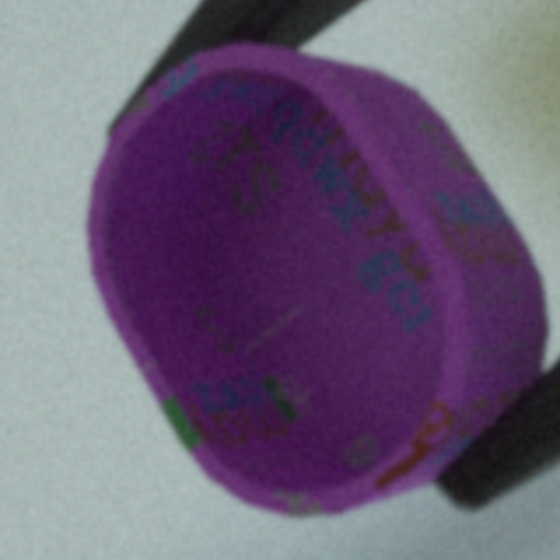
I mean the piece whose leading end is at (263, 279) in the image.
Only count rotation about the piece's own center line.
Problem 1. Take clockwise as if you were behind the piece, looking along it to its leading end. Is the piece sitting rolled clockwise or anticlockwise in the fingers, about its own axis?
Anticlockwise
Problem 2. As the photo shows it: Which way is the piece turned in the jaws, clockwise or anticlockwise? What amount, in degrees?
13° clockwise
